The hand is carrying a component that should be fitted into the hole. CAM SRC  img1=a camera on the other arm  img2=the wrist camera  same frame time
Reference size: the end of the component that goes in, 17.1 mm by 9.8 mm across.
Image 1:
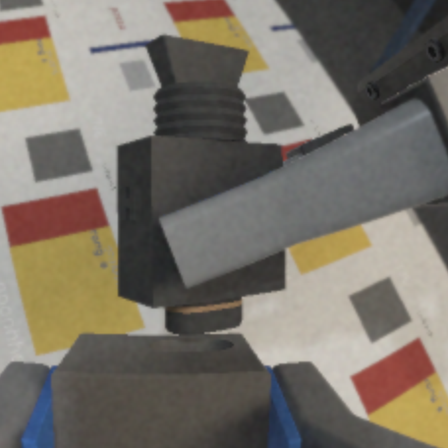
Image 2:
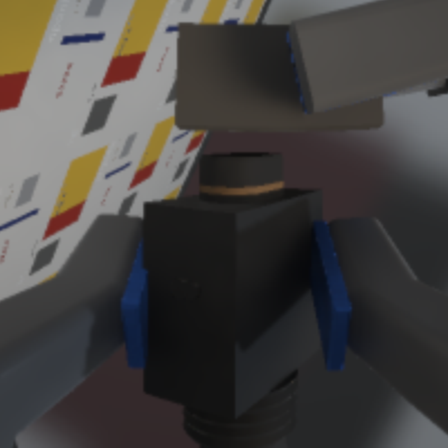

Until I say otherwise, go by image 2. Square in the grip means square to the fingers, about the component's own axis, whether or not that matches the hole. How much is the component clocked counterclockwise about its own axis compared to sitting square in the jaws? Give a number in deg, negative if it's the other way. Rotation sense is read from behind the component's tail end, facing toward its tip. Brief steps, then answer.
Across its tip, its midline runs from [217, 153] to [269, 155]
Square in the fingers, that would run from [213, 154] to [272, 154]
So it's rolled about 29° counterclockwise
Answer: 29
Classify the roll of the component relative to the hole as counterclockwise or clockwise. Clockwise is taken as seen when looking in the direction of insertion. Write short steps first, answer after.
Across its tip, its midline runs from [217, 153] to [269, 155]
Matched to the hole, that would run from [213, 154] to [272, 154]
So it's rolled about 29° counterclockwise
Answer: counterclockwise
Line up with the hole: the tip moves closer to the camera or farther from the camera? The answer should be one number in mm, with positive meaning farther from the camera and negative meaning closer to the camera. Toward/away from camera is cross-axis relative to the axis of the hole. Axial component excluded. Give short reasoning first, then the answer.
Image 2: tip at [242, 154], hole at [244, 131]
Image 1: tip at [204, 327], hole at [191, 345]
Let g be the gap along the axis, d the offset away from image 2's camera, and s the offset to the right in image 2
s ≈ -0.1 mm
In image 2 it looks 3.8 mm out along the axis: 1.0 g = 3.8
In image 1 it looks 2.6 mm across the axis (right is positive): -1.0 d + 0.07 s = 2.6
Solving: g = 3.8 mm, d = -2.6 mm
Answer: 2.6
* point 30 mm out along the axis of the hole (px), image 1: [191, 203]
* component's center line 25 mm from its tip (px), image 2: [241, 301]
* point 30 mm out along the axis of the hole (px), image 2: [242, 304]
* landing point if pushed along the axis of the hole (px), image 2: [243, 131]
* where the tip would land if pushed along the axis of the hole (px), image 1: [204, 344]
